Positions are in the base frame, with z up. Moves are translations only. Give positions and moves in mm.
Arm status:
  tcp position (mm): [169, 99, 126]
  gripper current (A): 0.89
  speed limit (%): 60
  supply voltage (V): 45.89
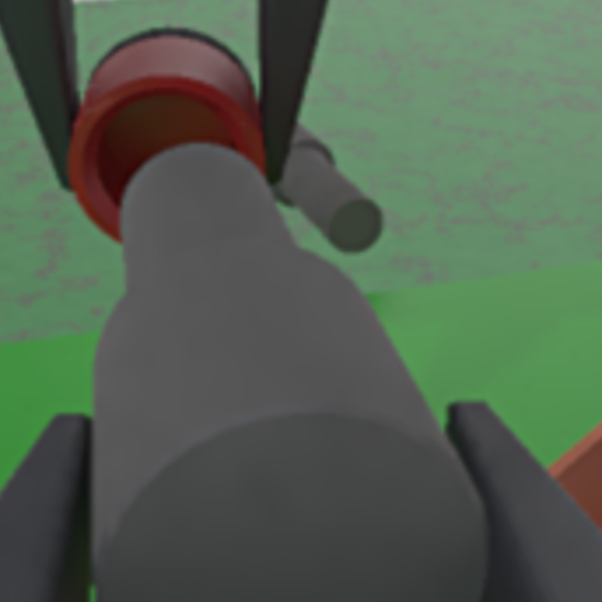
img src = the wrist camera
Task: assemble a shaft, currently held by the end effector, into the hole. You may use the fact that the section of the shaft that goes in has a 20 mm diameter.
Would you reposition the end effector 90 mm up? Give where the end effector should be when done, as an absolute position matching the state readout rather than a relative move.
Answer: [169, 99, 216]

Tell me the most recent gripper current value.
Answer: 0.89 A
